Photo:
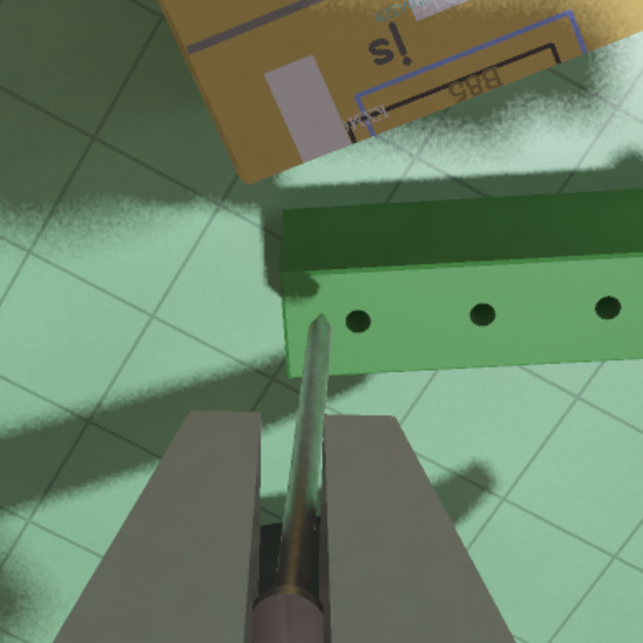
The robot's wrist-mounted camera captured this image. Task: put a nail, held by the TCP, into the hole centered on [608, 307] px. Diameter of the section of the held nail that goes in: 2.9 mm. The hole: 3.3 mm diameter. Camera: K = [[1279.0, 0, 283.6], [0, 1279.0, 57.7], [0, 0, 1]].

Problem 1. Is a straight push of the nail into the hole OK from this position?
No. Swing the nail's back end 2.8 degrees right and 2.5 degrees away from the camera, pivoting on its leading end. Shift the nail 34.6 mm right and 10.3 mm away from the camera. Then push it straight in.
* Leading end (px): [321, 314]
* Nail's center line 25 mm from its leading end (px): [310, 420]
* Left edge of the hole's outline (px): [595, 310]
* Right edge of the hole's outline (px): [620, 304]
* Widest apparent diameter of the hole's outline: 26 px
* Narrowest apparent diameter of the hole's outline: 23 px
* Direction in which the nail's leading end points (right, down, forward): [0.08, -0.25, 0.97]
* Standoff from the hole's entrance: 4.3 mm
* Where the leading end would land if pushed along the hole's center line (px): [321, 298]
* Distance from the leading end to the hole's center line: 36.1 mm
